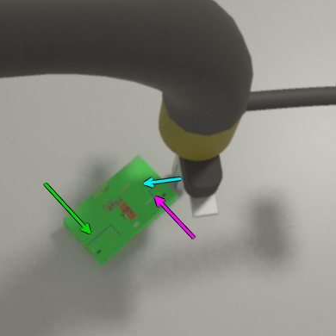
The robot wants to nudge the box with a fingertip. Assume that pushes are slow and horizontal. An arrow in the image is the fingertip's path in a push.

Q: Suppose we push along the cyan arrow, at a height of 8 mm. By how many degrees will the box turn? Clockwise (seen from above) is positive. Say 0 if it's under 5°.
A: -8
